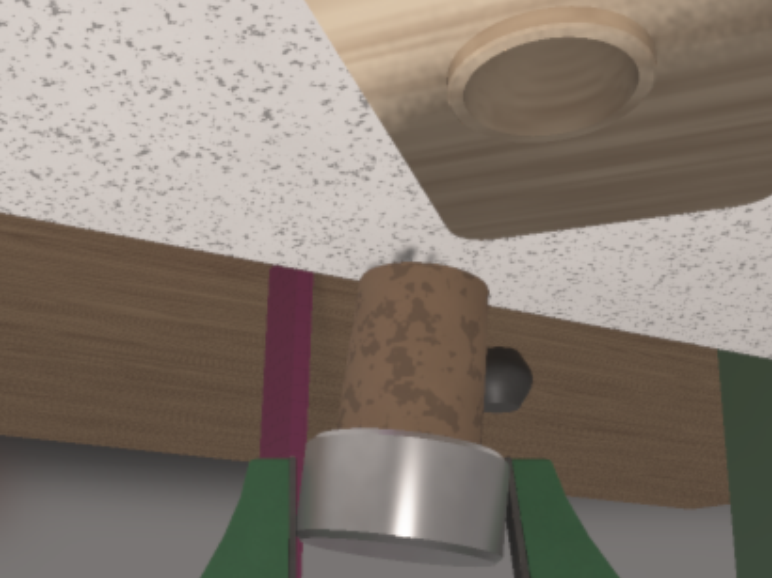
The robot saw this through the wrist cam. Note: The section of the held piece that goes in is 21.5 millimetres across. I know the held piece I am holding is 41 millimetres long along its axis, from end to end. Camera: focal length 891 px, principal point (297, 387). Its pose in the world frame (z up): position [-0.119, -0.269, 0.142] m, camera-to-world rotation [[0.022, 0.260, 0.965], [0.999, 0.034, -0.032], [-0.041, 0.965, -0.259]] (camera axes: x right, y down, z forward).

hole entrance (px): (548, 91)
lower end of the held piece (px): (423, 288)
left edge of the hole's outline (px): (463, 97)
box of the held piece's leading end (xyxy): [359, 261, 488, 310]
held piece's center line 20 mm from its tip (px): (410, 411)
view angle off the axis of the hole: 57 degrees
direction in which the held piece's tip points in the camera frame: [0.13, -0.96, 0.25]
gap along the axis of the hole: 17.3 mm
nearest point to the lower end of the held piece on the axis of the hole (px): (553, 211)
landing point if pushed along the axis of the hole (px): (423, 187)
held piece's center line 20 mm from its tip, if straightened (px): (422, 412)
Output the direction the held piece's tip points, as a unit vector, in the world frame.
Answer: [-0.01, 0.09, -1.00]
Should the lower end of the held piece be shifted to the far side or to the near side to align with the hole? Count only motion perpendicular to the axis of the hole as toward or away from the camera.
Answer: near side
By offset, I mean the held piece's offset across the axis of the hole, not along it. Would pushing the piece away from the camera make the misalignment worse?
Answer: Yes
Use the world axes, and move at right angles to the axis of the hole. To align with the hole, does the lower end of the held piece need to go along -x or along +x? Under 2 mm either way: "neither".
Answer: -x
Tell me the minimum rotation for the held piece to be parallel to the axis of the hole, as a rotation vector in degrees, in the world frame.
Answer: [-5, 0, 0]
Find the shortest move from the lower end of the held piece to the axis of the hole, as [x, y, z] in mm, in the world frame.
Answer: [-27.4, 13.2, 0.0]
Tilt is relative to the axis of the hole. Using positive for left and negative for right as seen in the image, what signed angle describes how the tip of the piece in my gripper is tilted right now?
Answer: -5°
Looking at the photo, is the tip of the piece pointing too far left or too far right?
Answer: It's pointing too far right.
